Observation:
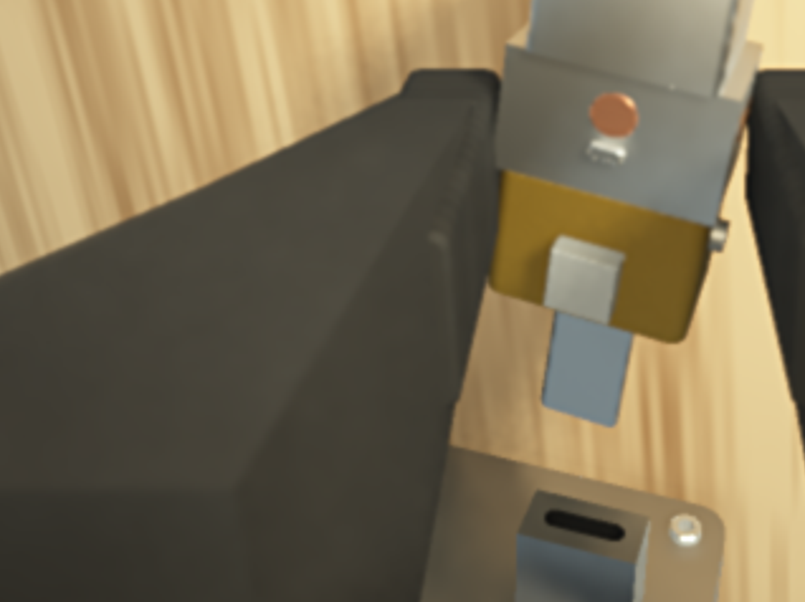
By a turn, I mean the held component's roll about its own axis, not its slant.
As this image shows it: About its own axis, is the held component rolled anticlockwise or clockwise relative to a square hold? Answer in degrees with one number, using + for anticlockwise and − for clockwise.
-15
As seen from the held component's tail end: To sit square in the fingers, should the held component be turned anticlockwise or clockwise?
anticlockwise
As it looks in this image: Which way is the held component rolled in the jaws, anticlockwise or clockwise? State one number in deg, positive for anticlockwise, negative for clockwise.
-15
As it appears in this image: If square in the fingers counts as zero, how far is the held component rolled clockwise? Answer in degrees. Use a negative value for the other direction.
15
